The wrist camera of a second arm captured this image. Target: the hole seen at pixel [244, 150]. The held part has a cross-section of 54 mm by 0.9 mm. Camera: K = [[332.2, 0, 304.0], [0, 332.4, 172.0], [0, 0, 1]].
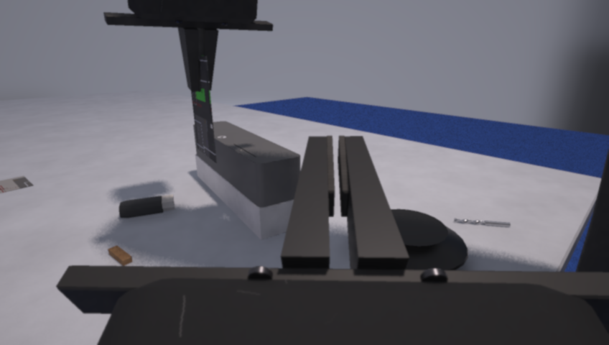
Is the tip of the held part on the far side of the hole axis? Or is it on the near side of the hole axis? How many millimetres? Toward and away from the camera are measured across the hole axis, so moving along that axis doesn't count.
Can't tell exactly from this view: somewhere between 23 mm to the near side and 8 mm to the near side. A closer look or another angle would help.

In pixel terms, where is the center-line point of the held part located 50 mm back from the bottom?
(200, 99)

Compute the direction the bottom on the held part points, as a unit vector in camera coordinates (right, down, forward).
[0.00, 0.94, 0.34]

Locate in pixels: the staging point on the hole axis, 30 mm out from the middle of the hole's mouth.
(242, 119)

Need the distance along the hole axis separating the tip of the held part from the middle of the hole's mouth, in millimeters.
2 mm

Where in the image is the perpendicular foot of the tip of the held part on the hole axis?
(244, 148)

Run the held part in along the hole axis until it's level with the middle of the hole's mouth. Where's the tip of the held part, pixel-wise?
(206, 157)
